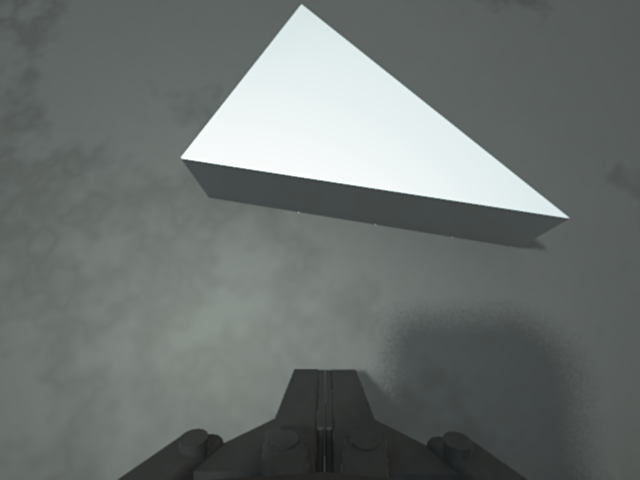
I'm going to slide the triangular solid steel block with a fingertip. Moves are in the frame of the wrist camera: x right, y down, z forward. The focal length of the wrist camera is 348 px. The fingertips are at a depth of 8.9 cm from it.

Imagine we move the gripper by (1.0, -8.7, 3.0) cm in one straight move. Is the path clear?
No
